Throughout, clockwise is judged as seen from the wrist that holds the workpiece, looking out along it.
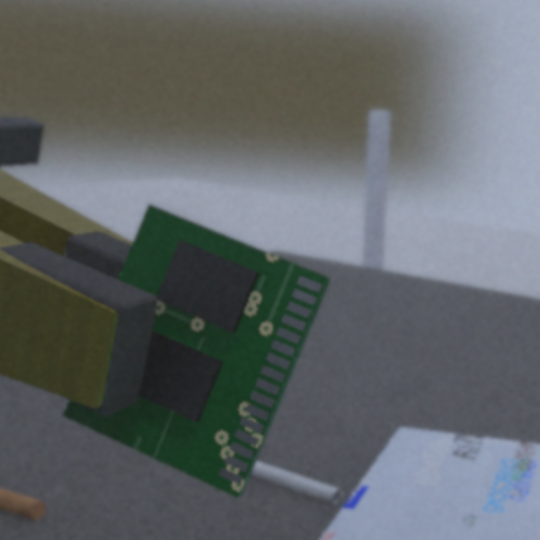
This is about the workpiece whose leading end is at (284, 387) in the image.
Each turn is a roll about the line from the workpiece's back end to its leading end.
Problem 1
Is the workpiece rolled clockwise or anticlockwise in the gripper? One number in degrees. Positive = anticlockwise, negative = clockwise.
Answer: +19

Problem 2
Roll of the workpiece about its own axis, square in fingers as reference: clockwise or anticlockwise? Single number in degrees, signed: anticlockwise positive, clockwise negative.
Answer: +19
